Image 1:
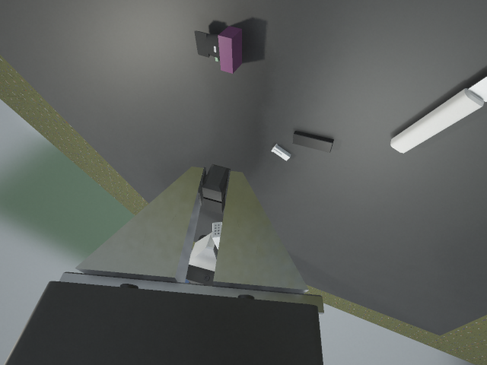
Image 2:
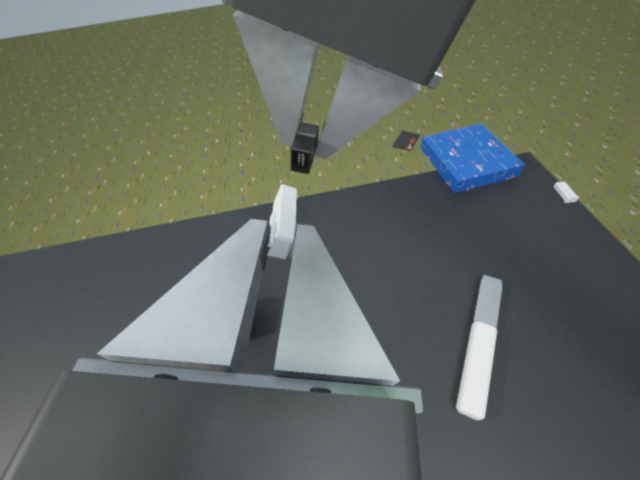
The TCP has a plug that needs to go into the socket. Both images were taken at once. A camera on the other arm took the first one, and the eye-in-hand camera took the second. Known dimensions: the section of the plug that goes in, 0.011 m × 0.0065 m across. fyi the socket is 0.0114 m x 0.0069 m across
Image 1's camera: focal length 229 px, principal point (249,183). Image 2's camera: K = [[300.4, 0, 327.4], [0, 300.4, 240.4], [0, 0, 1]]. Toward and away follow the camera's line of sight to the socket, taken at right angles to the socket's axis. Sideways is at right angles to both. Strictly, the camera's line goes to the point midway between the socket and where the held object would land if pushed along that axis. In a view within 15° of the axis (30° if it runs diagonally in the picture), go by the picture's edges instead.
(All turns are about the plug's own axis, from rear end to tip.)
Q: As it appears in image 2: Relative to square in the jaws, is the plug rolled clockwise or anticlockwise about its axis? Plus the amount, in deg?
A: clockwise, 18.5 deg
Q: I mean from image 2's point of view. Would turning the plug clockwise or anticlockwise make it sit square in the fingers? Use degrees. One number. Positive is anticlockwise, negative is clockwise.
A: 18.5
